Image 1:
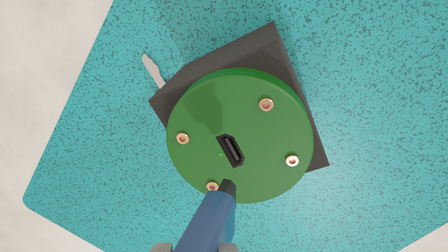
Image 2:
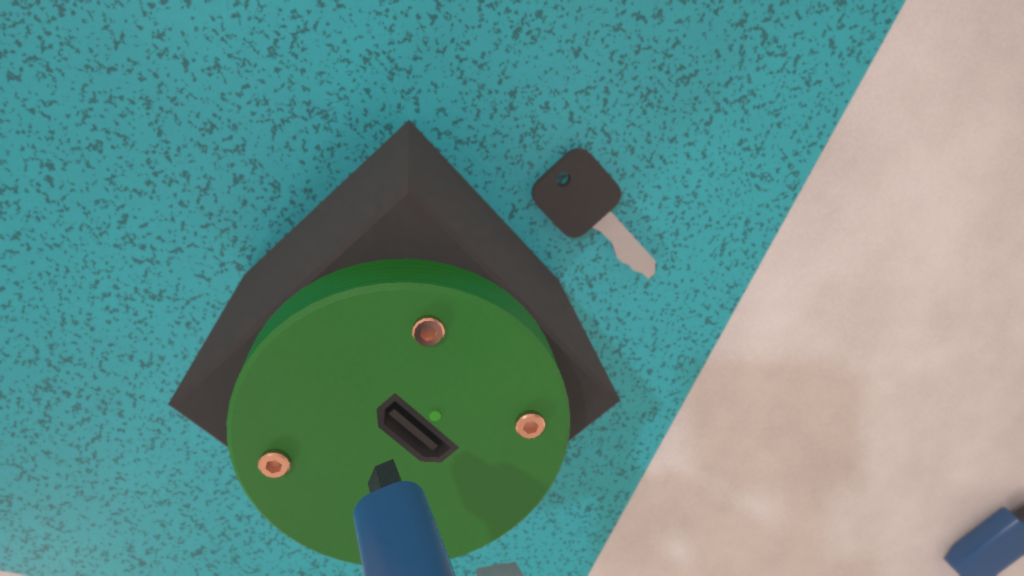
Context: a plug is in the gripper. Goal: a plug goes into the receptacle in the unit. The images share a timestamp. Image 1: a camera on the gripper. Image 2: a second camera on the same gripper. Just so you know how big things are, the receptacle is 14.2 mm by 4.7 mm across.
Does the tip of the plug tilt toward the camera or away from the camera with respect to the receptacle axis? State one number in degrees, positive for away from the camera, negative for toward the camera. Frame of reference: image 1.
-3
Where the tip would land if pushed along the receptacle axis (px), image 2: (396, 415)

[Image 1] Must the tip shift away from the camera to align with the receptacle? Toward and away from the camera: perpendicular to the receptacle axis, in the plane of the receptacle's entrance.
No
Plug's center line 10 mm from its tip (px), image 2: (405, 546)
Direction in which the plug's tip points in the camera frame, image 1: [0.33, -0.44, 0.83]
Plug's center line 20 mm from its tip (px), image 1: (208, 240)
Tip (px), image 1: (230, 195)
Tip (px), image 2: (393, 501)

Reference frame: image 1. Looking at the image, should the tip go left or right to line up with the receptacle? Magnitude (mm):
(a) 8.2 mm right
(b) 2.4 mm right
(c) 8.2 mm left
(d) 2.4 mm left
d
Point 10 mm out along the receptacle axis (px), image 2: (414, 468)
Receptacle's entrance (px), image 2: (413, 432)
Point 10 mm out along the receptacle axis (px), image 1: (229, 164)
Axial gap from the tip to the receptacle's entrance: 22.4 mm

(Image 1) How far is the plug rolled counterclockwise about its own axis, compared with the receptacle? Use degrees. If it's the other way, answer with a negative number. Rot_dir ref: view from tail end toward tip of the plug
-27
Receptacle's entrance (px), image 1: (231, 150)
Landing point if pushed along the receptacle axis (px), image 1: (236, 159)
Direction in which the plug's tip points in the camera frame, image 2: [-0.31, -0.31, 0.90]

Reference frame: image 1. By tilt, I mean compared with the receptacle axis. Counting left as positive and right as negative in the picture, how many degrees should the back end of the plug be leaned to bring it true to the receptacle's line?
-11°

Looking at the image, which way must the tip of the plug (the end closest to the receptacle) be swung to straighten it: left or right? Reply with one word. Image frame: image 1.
left

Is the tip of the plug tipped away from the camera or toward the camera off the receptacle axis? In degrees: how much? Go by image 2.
Away, 5°
